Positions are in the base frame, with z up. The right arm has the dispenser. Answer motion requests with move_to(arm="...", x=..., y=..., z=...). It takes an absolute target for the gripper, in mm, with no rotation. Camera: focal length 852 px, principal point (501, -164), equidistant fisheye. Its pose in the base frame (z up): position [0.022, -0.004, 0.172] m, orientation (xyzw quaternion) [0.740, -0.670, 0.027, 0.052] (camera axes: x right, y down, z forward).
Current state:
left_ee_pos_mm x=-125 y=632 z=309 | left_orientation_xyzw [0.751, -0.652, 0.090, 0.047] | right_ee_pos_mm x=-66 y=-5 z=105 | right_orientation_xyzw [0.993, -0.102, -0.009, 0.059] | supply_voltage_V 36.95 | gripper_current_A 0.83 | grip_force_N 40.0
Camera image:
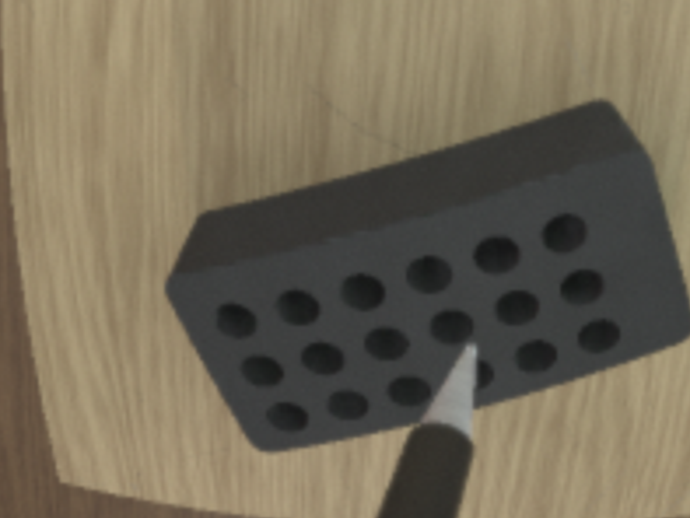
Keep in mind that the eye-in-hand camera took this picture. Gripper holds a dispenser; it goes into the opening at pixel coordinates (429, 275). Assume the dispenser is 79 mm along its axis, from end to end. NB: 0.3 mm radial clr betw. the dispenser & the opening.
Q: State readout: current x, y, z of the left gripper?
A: x=-125 y=632 z=309
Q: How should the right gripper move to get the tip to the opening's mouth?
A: move_to(arm="right", x=-64, y=1, z=84)
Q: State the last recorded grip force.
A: 40.0 N
